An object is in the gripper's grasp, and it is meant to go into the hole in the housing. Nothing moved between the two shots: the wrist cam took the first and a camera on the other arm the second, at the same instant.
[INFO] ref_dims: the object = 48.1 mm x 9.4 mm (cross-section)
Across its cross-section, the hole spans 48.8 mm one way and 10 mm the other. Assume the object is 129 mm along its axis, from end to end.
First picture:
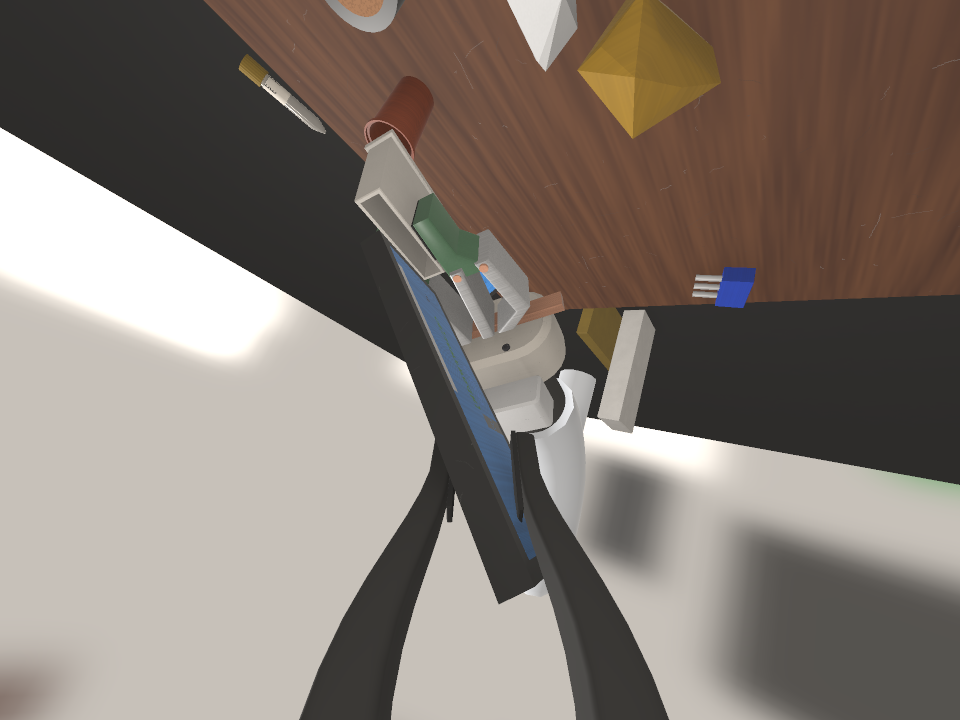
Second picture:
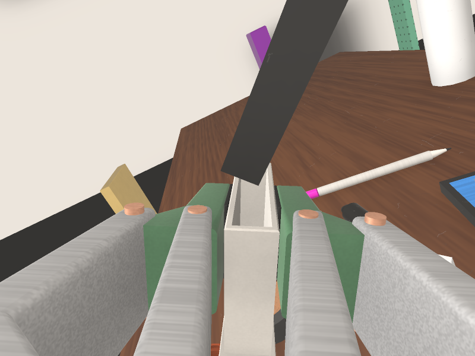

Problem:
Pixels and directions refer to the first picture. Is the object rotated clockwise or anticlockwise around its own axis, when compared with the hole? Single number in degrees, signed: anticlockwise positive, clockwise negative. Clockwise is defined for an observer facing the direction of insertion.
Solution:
-4
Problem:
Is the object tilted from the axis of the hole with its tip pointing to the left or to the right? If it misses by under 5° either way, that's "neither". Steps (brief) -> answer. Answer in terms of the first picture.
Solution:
Tip at (402,270)
50 mm back along its center line: (440,357)
If it were straight, that would be at (389,364)
The difference has a component of 49.8 px to the right
At about 2.66 px/mm, that's 49.8 / 2.66 = 18.7 mm
Its rear end leans asin(18.7 / 50) = 22° that way, so its tip points to the left
So: Left
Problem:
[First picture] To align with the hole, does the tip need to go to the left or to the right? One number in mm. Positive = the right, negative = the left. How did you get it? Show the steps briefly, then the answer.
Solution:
Tip at (402,270), hole at (404,240)
Gap along the axis ≈ 17.3 mm
Pushed straight in, it lands at (406,245)
Its miss has a component of 2.1 px to the right
Scale that way ≈ 2.18 px/mm
Offset = 2.1 / 2.18 = 1.0 mm
So: -1.0
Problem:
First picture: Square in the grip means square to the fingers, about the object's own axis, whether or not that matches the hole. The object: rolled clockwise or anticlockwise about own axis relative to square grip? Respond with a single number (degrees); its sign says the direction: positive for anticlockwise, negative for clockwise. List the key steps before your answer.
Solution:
Across its tip, its midline runs from (394,276) to (410,265)
Square in the fingers, that would run from (392,273) to (412,267)
So it's rolled about 23° anticlockwise
So: 23
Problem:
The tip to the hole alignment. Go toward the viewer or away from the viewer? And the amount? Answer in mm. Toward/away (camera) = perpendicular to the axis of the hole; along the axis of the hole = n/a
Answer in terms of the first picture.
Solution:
Toward, 2.4 mm
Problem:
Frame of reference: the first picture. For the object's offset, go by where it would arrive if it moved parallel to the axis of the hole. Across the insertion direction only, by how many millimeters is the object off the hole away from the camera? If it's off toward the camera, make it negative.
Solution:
+2.4 mm
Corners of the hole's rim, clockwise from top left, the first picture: (360,203), (378,193), (440,271), (424,277)
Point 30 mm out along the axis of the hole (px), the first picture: (397,287)
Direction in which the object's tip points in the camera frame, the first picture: [-0.40, -0.78, 0.47]
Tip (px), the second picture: (251,136)
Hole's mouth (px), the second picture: (253,187)
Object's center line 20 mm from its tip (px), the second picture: (279,71)
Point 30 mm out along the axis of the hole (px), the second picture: (256,91)
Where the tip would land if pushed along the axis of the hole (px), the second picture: (250,190)
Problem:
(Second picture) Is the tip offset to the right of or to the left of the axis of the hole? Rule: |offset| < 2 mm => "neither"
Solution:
neither
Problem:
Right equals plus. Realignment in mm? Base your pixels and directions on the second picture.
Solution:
0.9 mm
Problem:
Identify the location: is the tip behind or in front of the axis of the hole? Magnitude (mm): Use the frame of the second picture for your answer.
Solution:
In front, 2.4 mm
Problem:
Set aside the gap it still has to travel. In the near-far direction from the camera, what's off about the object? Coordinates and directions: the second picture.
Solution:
It's too near the camera.
